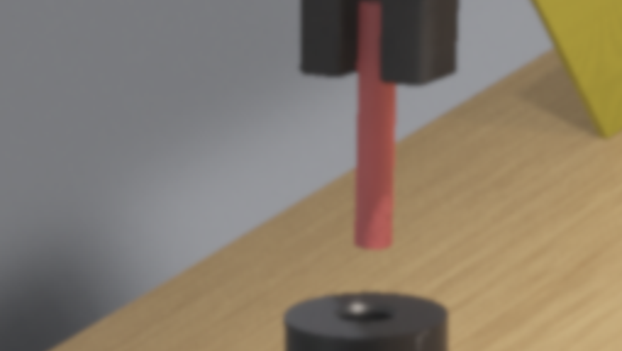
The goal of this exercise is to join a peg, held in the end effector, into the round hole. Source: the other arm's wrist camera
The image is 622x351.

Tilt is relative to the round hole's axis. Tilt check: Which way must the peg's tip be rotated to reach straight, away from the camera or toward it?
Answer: The tip must be rotated 5° toward the camera.

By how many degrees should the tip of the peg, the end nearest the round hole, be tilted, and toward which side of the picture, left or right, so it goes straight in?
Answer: 2° to the right

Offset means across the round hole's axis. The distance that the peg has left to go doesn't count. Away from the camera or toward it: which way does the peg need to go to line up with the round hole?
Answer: toward

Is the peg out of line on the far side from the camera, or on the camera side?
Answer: On the far side from the camera, 25.8 mm.

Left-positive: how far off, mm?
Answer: -0.8 mm

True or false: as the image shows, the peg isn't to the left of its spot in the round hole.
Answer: True

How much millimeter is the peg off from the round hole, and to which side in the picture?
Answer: 0.8 mm to the right
